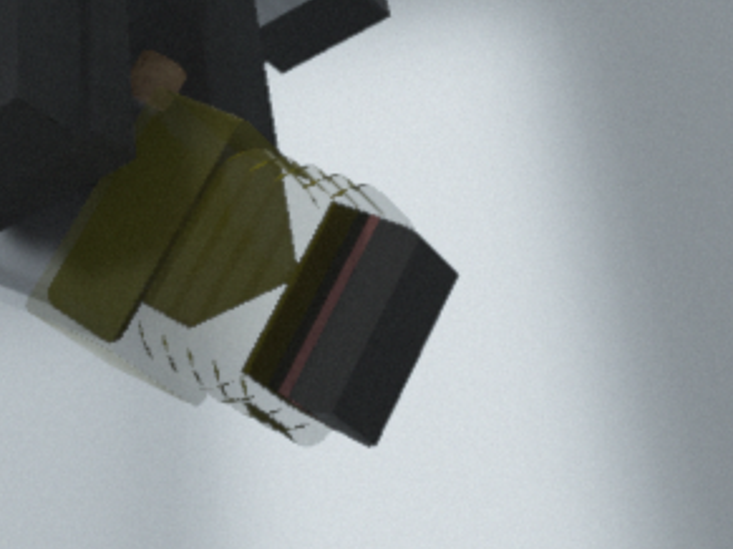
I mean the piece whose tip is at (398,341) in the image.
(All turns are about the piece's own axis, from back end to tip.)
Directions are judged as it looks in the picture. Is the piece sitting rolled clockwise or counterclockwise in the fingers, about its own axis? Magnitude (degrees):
clockwise, 5 deg
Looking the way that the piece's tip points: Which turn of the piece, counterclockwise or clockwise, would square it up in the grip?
clockwise
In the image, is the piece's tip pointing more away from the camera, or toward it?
toward
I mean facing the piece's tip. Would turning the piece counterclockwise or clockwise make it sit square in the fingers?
counterclockwise
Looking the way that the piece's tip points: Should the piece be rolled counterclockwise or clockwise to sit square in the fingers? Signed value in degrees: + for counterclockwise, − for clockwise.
-5
